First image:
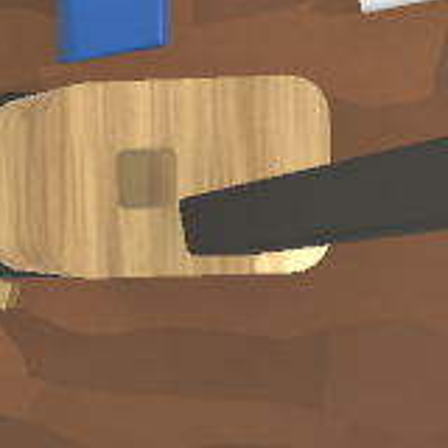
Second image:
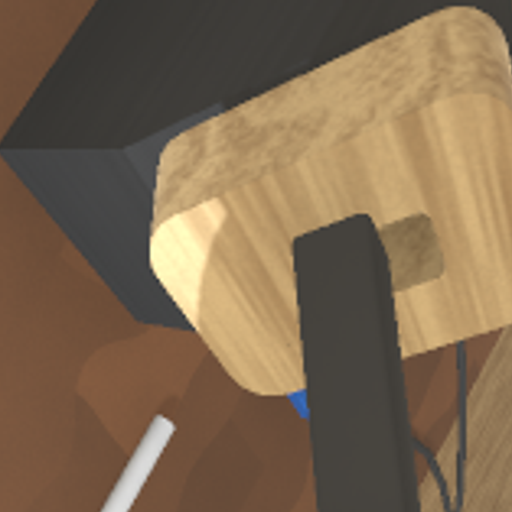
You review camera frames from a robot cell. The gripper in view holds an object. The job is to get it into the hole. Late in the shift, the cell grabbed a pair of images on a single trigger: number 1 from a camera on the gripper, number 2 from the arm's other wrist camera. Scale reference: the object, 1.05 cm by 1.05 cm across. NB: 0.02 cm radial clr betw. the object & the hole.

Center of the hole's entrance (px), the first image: (148, 178)
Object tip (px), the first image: (213, 226)
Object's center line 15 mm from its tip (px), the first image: (310, 209)
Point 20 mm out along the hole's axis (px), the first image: (265, 170)
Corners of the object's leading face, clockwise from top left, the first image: (177, 197), (239, 196), (251, 256), (187, 256)
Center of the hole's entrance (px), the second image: (399, 258)
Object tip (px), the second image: (341, 253)
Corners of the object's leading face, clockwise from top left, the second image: (287, 239), (368, 209), (392, 266), (318, 291)
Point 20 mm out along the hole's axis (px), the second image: (407, 370)
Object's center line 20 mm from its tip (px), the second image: (357, 392)
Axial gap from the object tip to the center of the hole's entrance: 6.3 mm
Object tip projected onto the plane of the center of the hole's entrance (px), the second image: (340, 219)
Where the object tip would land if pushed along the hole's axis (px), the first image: (179, 226)
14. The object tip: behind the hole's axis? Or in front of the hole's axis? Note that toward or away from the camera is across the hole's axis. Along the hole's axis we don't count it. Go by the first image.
Behind
